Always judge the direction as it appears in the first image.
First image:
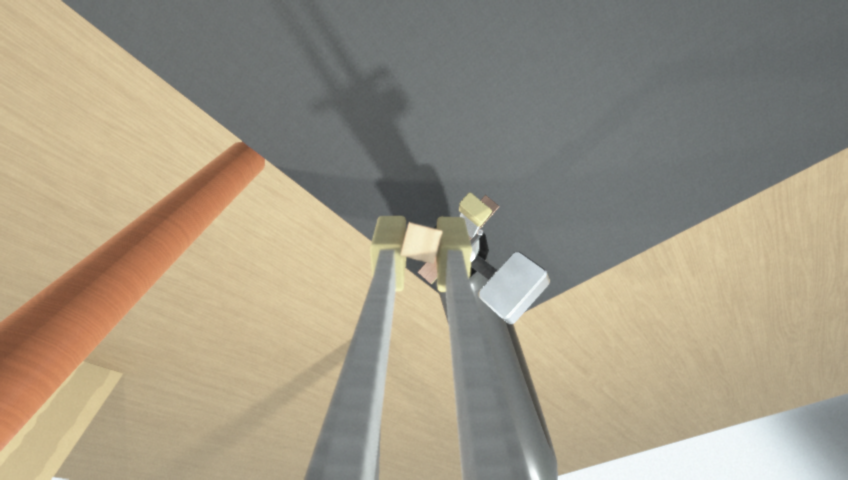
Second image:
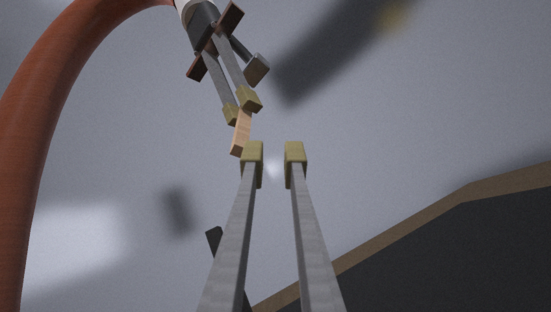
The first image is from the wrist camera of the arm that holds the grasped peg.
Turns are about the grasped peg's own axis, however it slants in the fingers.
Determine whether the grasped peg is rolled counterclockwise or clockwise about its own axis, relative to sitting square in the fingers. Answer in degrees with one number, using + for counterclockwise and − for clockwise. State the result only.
-14

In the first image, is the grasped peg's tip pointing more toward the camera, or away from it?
away
